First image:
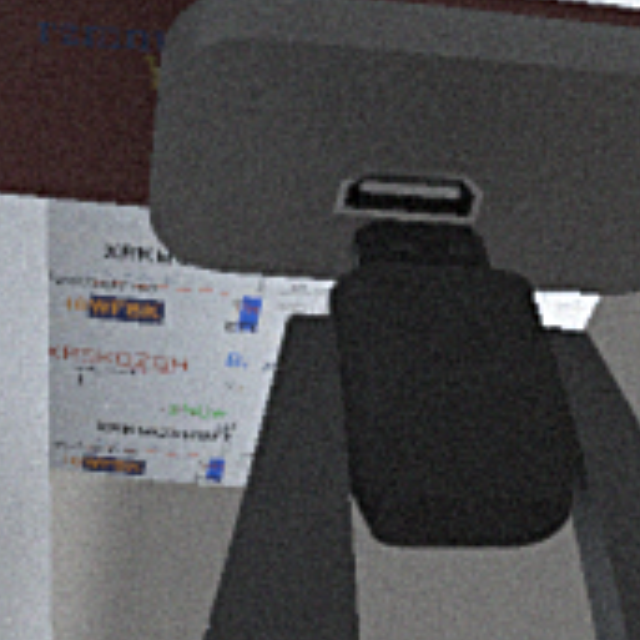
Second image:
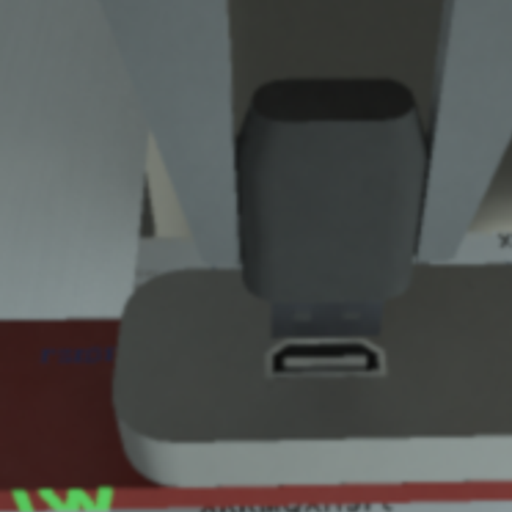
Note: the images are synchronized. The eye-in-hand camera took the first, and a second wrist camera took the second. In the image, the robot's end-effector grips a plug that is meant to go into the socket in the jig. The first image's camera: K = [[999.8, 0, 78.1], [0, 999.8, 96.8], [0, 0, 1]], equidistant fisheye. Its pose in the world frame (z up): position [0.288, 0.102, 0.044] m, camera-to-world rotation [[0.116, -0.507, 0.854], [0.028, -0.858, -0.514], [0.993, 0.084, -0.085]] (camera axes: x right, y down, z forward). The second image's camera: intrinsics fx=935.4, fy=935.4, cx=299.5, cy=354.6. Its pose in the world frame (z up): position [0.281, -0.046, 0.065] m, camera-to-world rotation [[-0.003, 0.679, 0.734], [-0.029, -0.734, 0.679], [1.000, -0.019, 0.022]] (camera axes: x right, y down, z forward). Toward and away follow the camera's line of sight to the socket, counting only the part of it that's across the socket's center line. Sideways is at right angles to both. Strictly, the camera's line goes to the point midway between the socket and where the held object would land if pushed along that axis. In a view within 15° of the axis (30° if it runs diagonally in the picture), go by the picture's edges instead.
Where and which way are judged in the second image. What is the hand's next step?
It's lined up and straight, so guide it straight in.
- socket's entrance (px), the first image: (411, 194)
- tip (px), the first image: (418, 236)
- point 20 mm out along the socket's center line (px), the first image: (440, 329)
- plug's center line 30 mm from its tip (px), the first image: (464, 476)
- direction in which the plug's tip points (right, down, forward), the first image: [0.12, -0.55, 0.83]
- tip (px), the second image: (325, 325)
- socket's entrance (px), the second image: (325, 357)
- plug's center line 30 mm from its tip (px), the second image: (332, 137)
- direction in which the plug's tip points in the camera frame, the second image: [0.00, 0.64, 0.77]
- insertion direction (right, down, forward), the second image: [-0.01, 0.64, 0.77]
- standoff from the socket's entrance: 6.8 mm
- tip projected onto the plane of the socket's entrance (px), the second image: (323, 358)
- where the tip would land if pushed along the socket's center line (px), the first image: (409, 195)
